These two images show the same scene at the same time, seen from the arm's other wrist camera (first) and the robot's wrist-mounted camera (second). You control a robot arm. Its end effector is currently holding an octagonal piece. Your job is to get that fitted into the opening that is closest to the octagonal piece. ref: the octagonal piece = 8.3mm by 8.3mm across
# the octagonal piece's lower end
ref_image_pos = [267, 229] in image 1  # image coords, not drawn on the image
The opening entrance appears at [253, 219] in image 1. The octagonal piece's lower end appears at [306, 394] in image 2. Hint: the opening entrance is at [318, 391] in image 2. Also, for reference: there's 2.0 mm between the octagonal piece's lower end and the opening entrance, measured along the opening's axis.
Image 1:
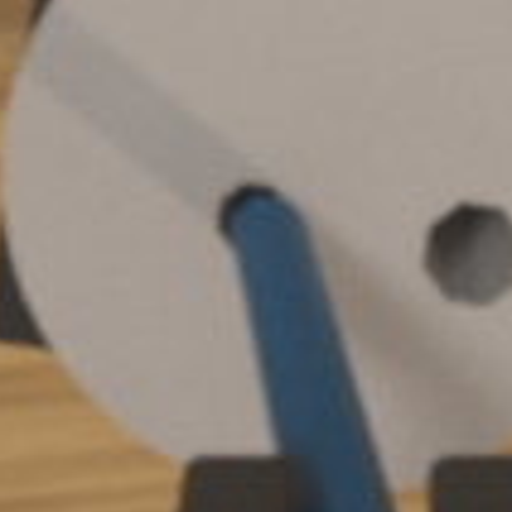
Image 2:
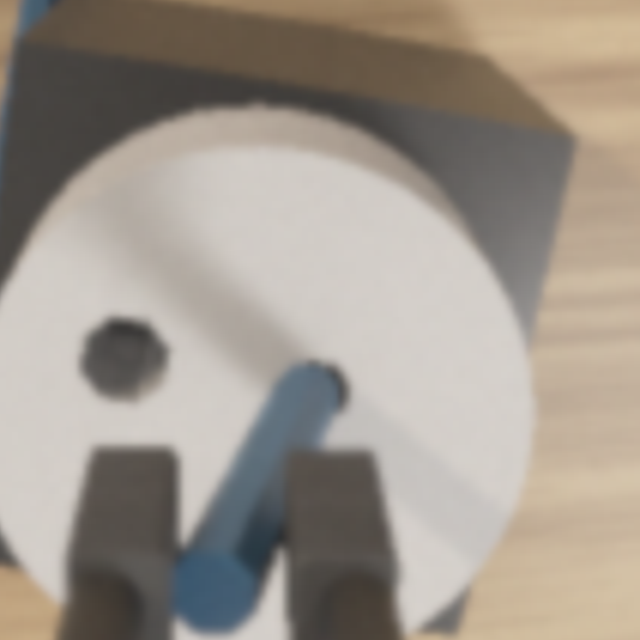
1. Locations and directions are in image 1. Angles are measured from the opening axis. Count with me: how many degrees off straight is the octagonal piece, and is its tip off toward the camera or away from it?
3 degrees, toward the camera.
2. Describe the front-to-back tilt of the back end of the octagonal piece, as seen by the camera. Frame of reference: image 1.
Leaning away from the camera
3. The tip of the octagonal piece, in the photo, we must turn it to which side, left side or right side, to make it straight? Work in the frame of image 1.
right
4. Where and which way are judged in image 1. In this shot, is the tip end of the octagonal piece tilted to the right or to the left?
It's tilted to the left.
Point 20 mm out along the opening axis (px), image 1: [244, 300]
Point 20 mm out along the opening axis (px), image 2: [325, 447]
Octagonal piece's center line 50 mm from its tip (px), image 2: [245, 523]
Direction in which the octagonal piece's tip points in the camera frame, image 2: [0.19, -0.31, 0.93]
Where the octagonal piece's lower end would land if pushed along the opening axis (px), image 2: [305, 389]
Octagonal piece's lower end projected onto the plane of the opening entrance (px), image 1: [268, 222]
